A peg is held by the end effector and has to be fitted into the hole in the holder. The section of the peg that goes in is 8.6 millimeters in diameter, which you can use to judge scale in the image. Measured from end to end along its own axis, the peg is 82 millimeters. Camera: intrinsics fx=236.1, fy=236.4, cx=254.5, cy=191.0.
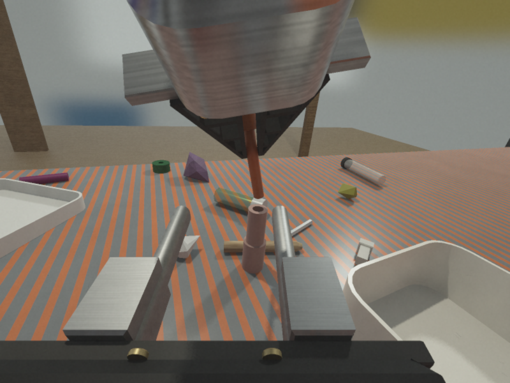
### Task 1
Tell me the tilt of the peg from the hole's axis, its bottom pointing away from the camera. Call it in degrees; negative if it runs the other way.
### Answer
2
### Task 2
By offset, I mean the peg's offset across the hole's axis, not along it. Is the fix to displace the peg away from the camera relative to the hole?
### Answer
No
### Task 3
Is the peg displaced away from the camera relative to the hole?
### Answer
Yes
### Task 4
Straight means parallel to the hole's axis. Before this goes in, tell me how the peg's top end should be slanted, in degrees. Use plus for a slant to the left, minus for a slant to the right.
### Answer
-13°
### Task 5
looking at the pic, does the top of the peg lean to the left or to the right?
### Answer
left
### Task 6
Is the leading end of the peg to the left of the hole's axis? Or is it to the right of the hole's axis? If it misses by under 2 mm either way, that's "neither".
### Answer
neither
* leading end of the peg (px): (259, 197)
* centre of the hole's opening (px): (258, 208)
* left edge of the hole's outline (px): (252, 208)
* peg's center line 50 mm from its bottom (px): (249, 135)
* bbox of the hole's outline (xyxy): [252, 206, 263, 211]
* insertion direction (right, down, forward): [-0.08, 0.90, 0.43]
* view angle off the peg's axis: 62°
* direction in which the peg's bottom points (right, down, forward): [0.14, 0.88, 0.45]
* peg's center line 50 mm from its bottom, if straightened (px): (265, 135)
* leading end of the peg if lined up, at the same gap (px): (259, 198)
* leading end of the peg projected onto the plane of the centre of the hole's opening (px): (257, 207)
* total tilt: 13°
